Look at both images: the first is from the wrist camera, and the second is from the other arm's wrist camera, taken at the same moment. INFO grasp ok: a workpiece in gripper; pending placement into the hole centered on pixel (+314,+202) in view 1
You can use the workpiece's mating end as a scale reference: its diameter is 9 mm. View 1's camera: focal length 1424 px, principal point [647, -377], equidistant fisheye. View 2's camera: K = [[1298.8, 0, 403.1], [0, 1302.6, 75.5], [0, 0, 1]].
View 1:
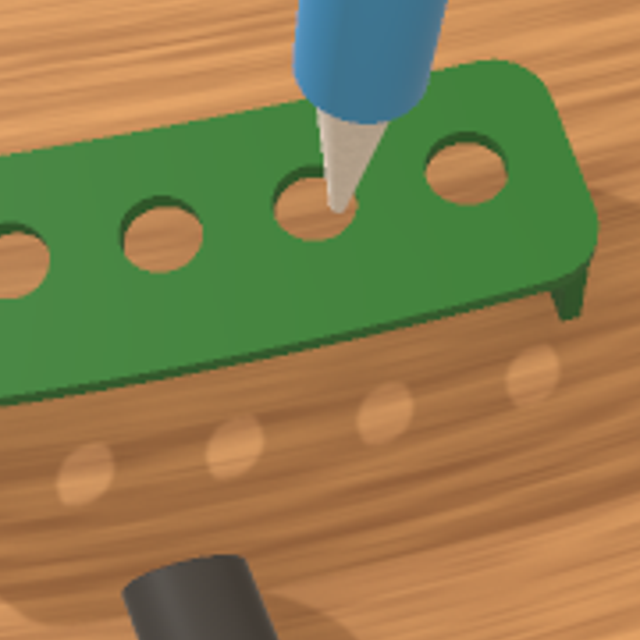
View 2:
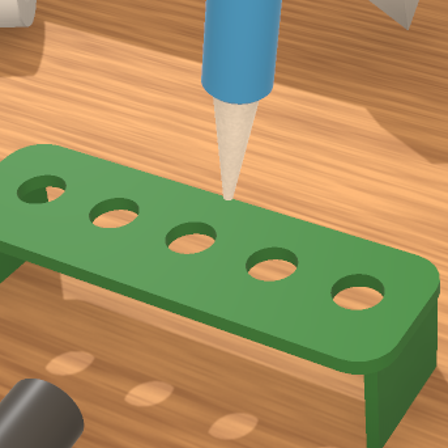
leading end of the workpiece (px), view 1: [337, 205]
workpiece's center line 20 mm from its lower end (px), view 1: [354, 107]
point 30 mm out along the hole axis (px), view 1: [291, 84]
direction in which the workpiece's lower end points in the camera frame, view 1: [-0.24, 0.79, 0.57]
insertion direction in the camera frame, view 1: [-0.10, 0.76, 0.64]
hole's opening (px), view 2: [271, 263]
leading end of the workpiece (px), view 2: [228, 197]
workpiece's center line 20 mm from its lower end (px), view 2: [234, 113]
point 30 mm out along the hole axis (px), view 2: [262, 146]
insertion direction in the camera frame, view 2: [0.01, 0.85, 0.52]
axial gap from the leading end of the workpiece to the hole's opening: 28.1 mm
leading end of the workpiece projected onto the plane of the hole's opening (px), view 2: [239, 309]
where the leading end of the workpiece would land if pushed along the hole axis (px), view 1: [355, 302]
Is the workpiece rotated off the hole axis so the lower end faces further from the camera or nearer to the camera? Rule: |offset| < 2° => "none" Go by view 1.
none
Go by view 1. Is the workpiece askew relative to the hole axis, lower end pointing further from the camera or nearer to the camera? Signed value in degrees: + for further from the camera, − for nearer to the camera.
-1.5
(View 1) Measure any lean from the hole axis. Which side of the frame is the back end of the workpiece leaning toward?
Right
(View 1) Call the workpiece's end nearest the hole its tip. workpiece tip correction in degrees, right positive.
9.2
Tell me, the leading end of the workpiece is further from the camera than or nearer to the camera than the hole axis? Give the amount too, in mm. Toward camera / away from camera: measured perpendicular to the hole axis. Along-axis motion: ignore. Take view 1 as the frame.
15.1 mm nearer
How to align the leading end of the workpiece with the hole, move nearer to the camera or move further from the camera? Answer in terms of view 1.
further
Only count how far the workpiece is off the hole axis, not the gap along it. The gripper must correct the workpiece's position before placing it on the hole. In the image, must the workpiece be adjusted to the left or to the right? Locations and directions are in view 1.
To the left
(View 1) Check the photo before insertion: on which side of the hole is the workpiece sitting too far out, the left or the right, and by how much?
The right, 2.7 mm
